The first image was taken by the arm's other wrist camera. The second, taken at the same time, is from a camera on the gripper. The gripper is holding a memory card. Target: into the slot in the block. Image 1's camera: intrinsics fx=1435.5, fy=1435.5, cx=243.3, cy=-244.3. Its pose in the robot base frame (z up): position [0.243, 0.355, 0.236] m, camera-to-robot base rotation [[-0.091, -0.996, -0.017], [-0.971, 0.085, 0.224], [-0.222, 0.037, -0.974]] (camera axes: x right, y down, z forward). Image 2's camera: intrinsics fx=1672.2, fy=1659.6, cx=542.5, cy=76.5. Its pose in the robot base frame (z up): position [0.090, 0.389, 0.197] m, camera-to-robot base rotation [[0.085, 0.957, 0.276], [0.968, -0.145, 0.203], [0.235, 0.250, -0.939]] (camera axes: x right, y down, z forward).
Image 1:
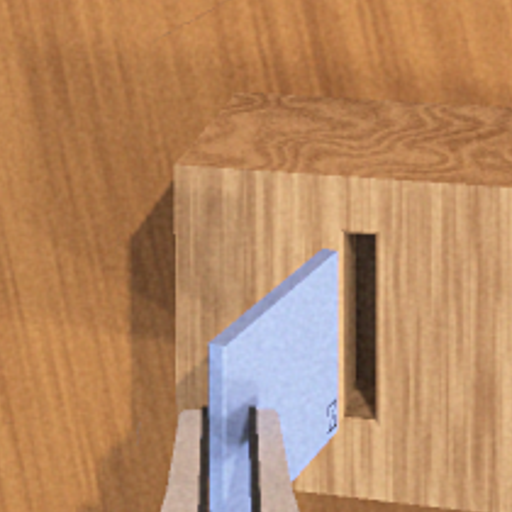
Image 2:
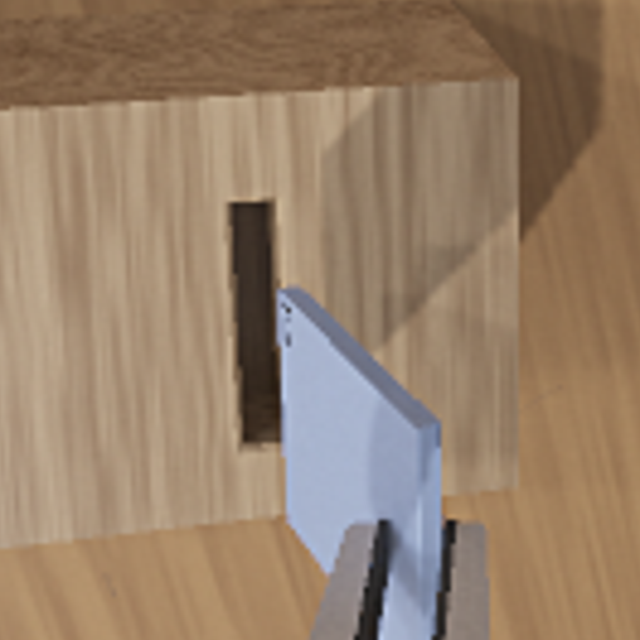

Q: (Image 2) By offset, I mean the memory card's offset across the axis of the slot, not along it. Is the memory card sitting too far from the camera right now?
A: Yes

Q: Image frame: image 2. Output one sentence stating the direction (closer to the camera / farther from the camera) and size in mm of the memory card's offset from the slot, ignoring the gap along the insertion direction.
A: The memory card is 4 mm farther from the camera.

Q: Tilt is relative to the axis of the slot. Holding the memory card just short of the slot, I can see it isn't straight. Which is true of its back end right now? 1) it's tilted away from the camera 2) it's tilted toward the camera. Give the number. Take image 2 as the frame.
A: 1

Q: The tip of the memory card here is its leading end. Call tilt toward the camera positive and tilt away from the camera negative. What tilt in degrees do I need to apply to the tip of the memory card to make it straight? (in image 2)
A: -2°
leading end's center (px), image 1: (330, 338)
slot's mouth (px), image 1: (358, 327)
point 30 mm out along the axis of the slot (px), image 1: (322, 434)
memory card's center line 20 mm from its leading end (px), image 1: (263, 404)
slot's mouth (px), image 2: (259, 327)
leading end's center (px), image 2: (292, 403)
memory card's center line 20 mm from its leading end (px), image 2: (373, 497)
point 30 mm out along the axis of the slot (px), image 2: (286, 467)
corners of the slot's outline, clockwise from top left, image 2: (230, 205), (277, 201), (287, 443), (243, 448)
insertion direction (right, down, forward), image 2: [-0.23, -0.25, 0.94]
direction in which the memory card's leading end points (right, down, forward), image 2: [-0.47, -0.23, 0.85]
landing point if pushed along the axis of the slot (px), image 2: (282, 355)
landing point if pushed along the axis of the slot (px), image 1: (344, 303)
